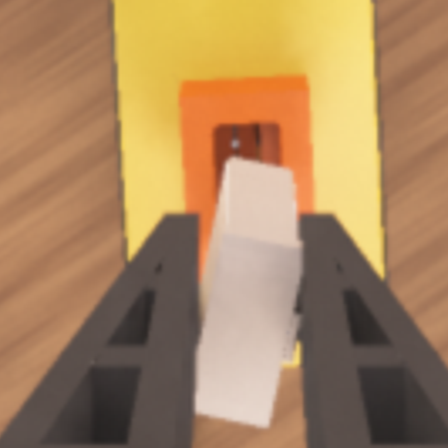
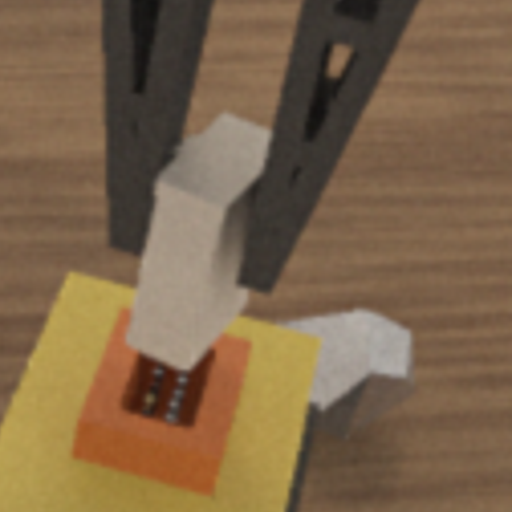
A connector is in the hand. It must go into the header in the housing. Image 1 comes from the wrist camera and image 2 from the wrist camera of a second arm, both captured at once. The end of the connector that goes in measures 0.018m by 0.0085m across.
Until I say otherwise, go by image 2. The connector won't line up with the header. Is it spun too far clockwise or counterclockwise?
It's spun 15° too far clockwise.
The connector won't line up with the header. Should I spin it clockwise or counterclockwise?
Spin it 15° counterclockwise.
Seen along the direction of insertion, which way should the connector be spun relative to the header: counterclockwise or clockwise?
It should be spun counterclockwise.
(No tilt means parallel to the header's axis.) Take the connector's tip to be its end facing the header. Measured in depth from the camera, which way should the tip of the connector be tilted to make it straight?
Toward the camera
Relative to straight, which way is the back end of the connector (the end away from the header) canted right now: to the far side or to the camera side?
Camera side
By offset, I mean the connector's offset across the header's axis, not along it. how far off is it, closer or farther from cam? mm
farther, 2 mm
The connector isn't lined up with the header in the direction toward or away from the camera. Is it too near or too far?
Too far
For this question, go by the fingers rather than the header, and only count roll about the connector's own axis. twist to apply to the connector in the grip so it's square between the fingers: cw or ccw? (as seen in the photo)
ccw
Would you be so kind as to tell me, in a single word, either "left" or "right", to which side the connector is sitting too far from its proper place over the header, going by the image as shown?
right
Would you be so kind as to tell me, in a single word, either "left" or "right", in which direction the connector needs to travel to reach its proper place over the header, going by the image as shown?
left
